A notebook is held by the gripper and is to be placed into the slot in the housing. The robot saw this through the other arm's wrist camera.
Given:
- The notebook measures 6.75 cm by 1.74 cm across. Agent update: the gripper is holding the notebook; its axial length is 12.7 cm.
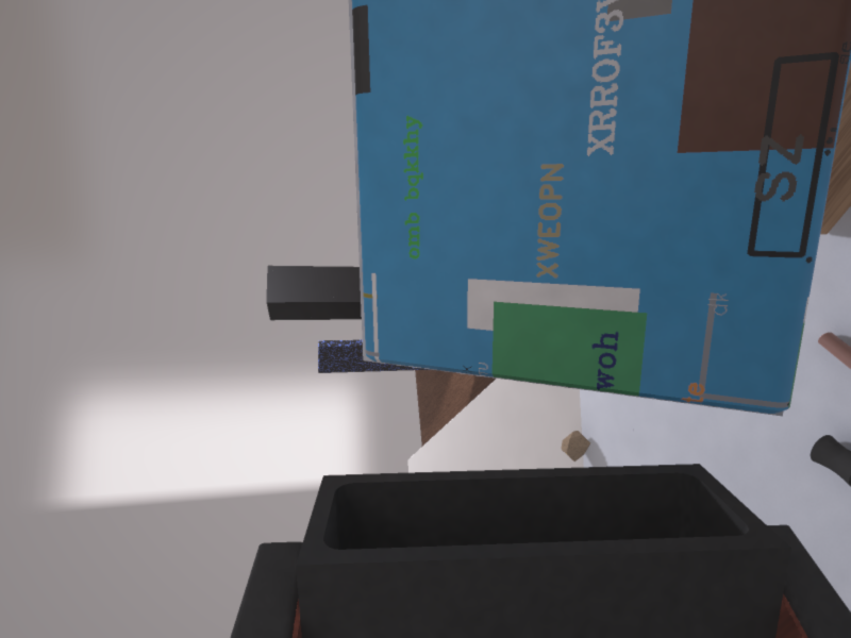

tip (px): (551, 369)
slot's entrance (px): (528, 506)
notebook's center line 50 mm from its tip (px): (568, 61)
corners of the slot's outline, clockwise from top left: (336, 483), (693, 472), (757, 535), (320, 550)
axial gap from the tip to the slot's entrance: 23 mm
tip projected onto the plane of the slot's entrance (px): (546, 483)
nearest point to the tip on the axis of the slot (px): (532, 384)
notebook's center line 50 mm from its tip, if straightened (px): (566, 62)
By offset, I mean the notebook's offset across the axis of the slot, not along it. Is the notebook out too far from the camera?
Yes
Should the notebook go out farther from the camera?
No
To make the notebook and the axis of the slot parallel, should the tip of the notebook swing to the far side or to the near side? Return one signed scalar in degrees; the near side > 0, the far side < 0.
0
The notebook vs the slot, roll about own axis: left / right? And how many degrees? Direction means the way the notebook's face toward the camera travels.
left, 25°
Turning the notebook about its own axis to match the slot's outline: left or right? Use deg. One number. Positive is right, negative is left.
+25
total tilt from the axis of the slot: 1°
